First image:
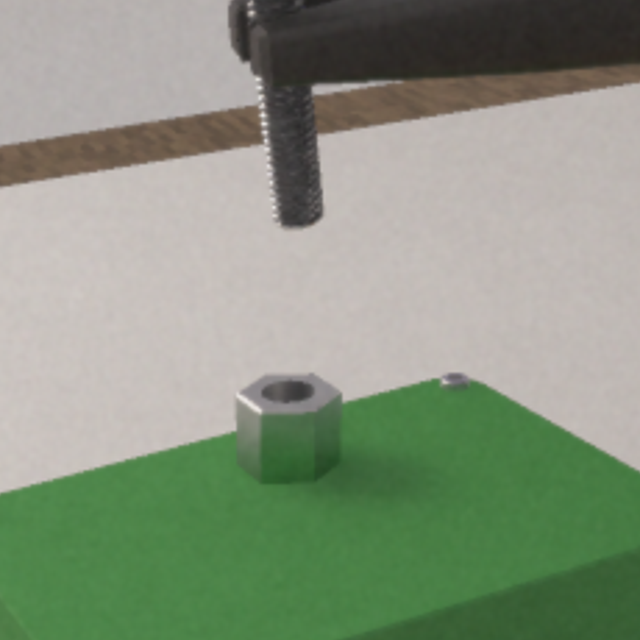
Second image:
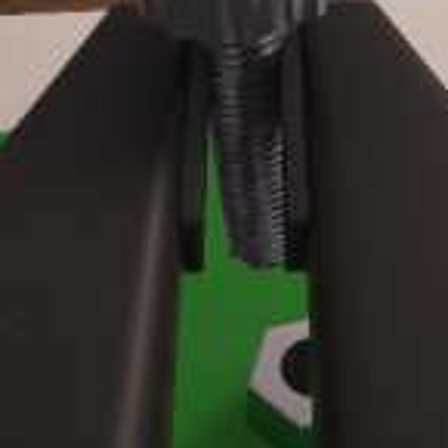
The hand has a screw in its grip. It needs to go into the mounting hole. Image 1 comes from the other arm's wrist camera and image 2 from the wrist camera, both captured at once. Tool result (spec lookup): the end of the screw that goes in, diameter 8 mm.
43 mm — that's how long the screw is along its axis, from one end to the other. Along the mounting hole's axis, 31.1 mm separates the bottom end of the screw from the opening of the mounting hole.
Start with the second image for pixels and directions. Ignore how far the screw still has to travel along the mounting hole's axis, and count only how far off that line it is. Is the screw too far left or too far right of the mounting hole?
left
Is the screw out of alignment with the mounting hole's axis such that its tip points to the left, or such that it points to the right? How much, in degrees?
right, 6°
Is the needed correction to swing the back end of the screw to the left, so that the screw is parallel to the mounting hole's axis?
no
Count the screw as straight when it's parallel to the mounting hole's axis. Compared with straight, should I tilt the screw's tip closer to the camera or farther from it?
Farther from the camera.
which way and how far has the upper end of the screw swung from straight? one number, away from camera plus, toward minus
+7°
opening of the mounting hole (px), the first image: [288, 391]
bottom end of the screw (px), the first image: [299, 218]
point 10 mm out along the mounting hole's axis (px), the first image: [288, 334]
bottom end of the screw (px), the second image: [264, 243]
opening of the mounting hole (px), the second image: [316, 367]
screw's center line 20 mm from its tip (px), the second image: [250, 113]
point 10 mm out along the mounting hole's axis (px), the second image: [322, 332]
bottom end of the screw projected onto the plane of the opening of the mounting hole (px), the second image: [255, 366]
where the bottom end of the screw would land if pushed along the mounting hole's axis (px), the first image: [298, 409]
